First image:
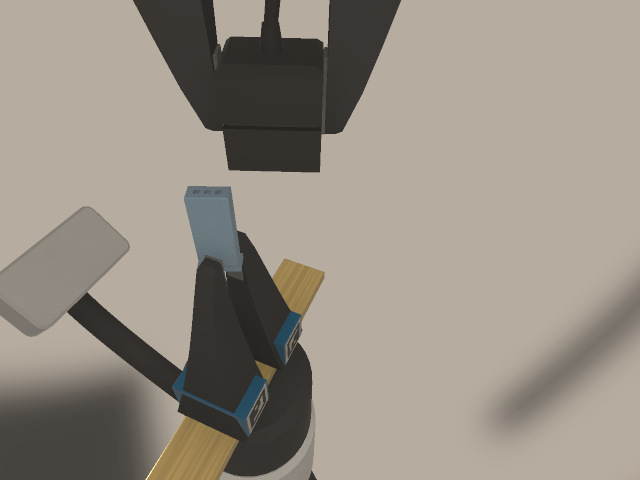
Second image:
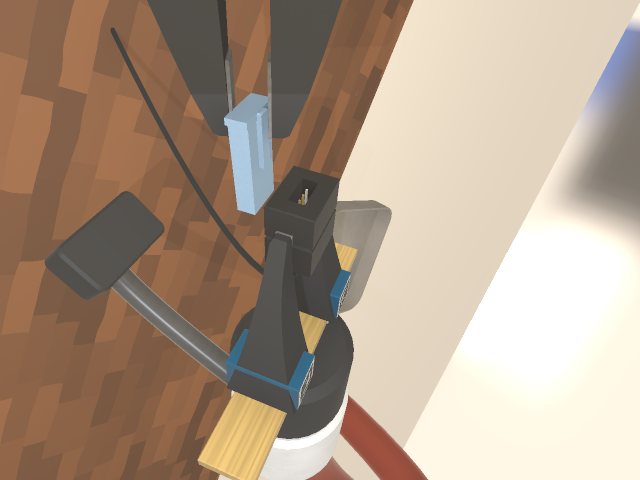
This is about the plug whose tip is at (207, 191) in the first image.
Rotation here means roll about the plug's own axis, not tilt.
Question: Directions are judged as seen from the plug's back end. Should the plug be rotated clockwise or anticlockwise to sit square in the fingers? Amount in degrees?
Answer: Anticlockwise, 23°
